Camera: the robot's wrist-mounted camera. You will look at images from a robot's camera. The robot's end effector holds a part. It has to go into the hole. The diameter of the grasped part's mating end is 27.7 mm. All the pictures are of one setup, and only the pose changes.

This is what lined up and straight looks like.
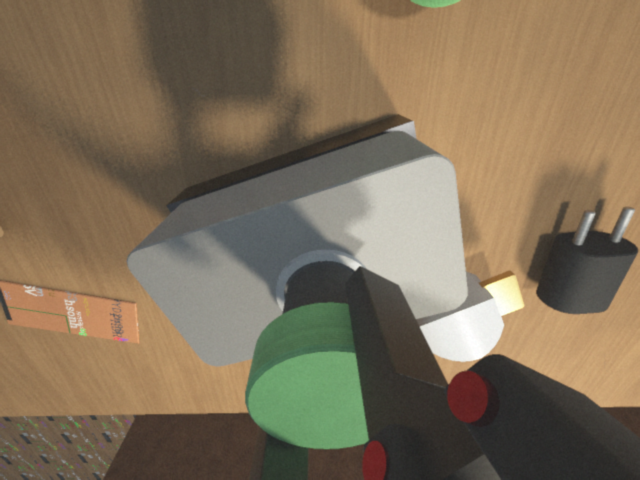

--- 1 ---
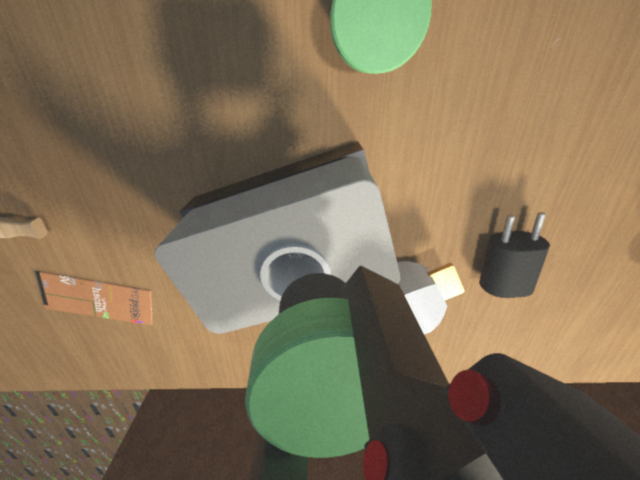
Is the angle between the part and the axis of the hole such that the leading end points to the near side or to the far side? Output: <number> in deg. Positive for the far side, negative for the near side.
9

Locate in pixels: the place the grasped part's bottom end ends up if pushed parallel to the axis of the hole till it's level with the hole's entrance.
x=316, y=252

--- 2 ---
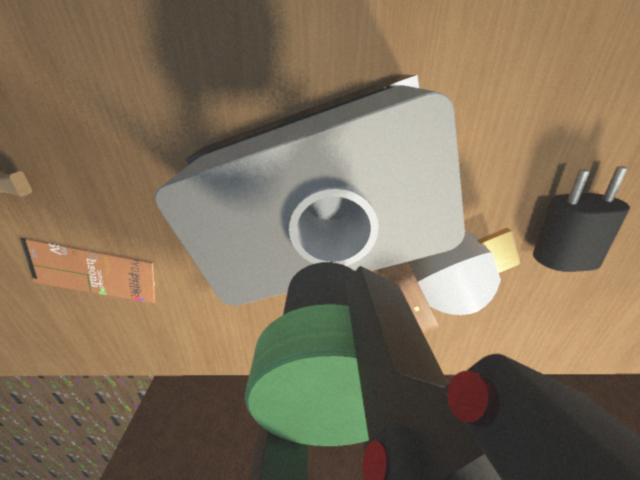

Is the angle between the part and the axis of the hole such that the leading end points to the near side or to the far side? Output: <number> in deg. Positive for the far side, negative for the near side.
-1

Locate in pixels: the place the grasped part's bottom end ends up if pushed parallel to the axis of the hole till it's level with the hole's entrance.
x=325, y=259

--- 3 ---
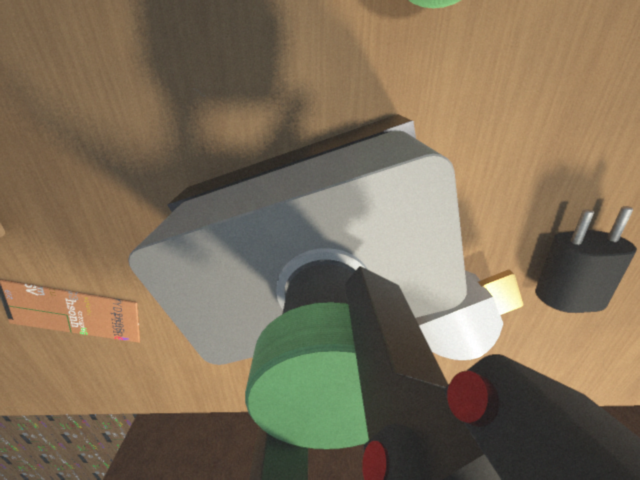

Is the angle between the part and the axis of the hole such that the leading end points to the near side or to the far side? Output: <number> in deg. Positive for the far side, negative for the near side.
0

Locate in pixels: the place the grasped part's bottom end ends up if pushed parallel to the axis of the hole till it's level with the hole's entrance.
x=324, y=293

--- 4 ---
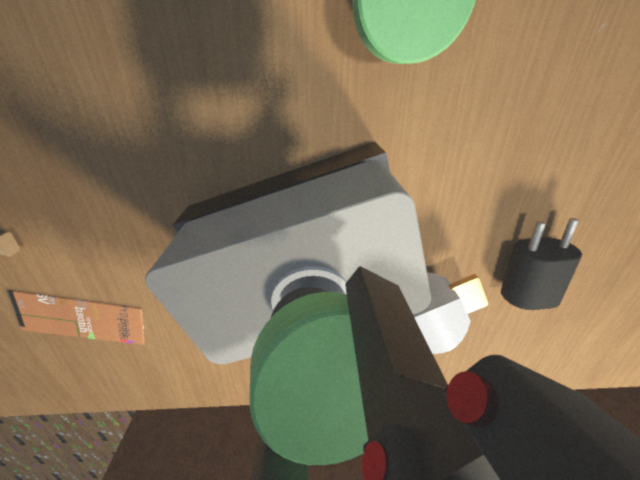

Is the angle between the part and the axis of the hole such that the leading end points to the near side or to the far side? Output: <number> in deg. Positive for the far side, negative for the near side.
22

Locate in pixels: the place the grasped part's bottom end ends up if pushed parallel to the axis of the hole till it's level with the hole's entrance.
x=306, y=292

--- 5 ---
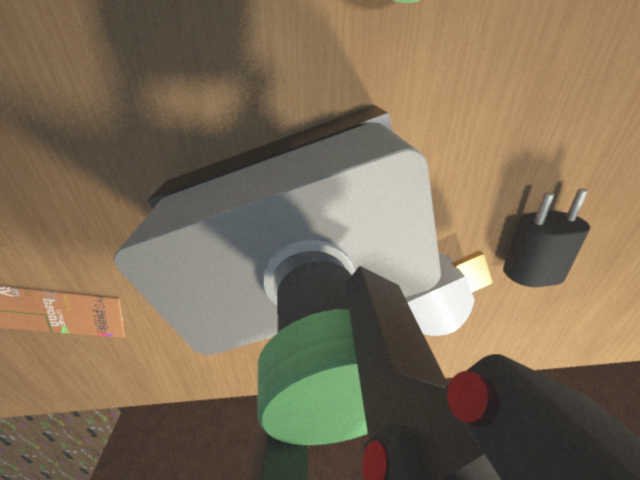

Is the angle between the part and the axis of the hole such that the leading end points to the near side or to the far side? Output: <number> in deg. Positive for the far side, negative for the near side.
-4

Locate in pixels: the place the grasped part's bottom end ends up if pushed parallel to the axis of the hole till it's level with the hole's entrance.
x=314, y=276

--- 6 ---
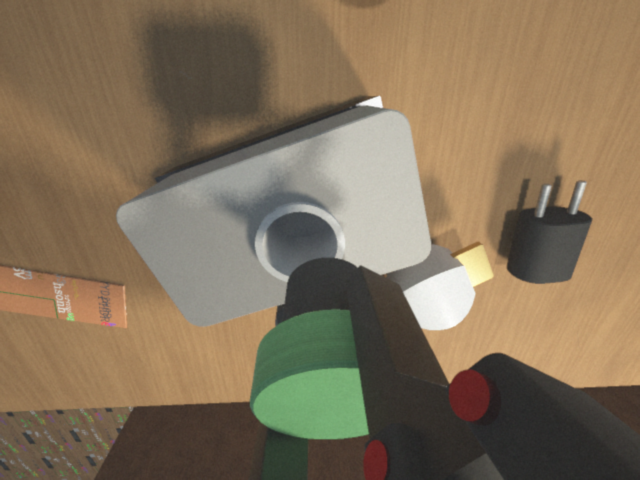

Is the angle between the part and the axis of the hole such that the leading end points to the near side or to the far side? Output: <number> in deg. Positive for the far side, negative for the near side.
-11

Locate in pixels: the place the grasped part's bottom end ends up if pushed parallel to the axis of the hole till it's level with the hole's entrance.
x=323, y=261

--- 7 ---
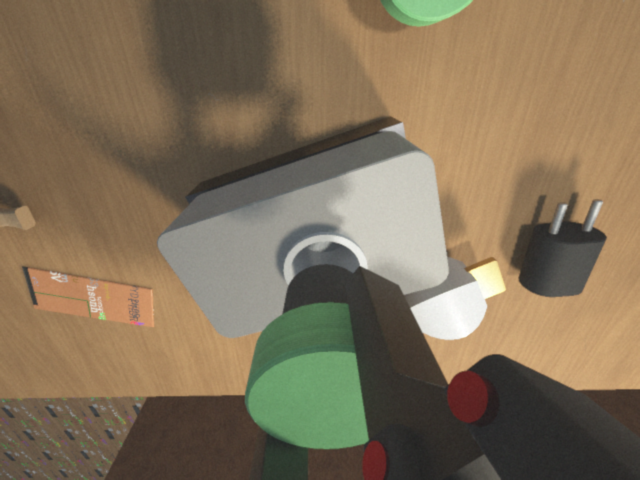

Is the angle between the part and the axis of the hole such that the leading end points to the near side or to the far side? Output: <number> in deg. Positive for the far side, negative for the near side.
0

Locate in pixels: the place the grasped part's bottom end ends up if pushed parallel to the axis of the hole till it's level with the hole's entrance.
x=323, y=265
